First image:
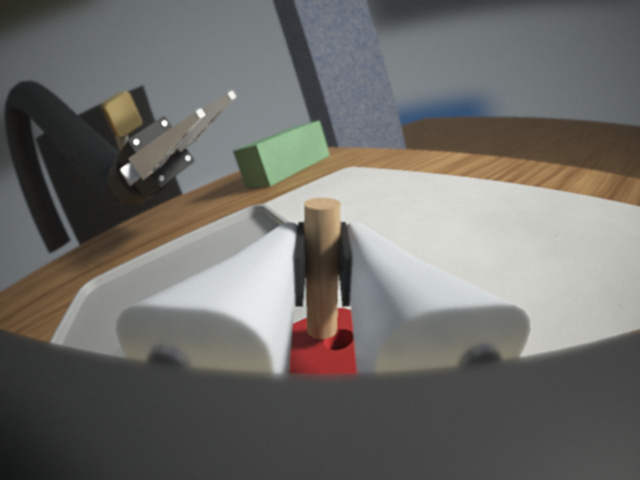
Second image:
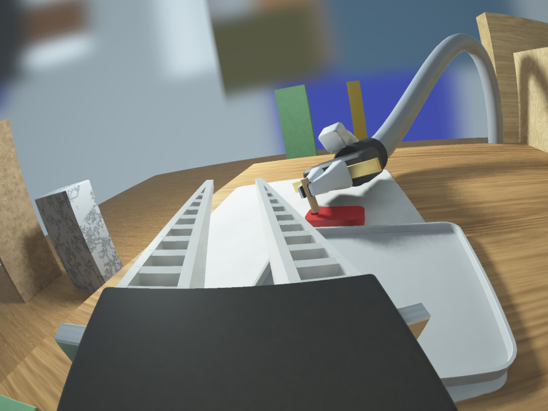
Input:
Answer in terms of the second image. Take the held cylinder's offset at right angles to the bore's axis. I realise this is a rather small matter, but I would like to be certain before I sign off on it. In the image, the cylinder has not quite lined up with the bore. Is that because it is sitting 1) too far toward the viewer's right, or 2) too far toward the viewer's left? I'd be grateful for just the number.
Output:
1

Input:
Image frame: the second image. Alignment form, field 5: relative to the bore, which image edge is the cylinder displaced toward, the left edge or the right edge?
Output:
Right edge

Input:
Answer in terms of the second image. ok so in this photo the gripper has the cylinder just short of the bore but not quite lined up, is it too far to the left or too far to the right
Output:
too far to the right

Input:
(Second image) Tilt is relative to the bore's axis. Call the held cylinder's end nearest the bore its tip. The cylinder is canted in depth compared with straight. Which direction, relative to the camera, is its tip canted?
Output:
Toward the camera

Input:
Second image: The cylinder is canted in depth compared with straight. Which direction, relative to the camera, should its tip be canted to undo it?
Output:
Away from the camera

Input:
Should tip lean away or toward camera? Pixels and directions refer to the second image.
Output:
away

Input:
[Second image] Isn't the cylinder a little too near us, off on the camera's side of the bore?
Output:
Yes

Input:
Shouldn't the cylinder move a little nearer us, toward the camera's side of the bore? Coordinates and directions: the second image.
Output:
No

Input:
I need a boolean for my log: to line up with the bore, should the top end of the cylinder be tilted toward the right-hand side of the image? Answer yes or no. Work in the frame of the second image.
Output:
yes

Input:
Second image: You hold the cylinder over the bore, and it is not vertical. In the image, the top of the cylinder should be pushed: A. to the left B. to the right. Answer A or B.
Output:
B

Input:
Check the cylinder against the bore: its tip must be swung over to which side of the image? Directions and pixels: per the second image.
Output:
Left
